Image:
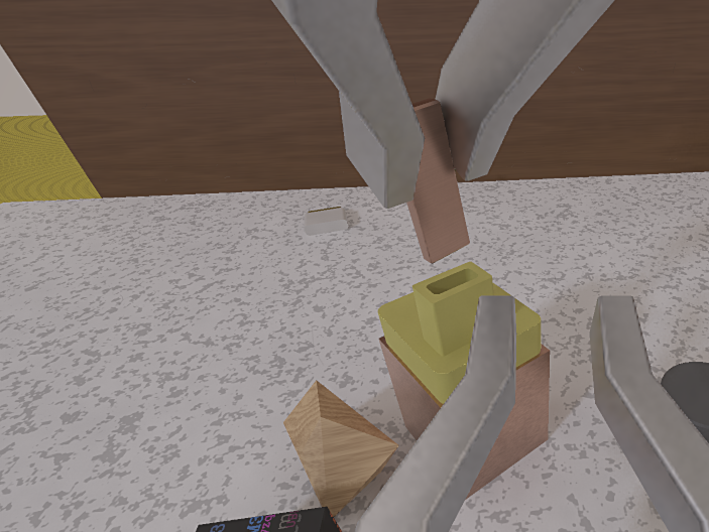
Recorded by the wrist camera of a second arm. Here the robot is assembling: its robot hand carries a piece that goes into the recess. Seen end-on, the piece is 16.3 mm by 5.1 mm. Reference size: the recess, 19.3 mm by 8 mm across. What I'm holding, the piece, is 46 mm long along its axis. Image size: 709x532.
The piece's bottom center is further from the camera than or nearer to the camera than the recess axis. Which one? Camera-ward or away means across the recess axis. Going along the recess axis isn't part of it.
nearer
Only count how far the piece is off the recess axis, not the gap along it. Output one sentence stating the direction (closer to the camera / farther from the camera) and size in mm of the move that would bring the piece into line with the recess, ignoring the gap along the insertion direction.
Move it 5.4 mm farther from the camera.
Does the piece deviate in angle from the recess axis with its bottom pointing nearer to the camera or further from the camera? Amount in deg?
1 deg further
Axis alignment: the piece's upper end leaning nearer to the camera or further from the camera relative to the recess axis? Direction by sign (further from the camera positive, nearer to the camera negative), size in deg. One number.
-1
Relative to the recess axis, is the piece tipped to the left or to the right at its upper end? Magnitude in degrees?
5 deg left
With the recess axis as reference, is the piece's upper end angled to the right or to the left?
left
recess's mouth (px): (452, 281)
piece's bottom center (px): (447, 252)
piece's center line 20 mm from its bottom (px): (433, 196)
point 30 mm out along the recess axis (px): (441, 203)
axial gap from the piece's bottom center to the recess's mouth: 15.2 mm
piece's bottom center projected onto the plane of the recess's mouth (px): (453, 289)
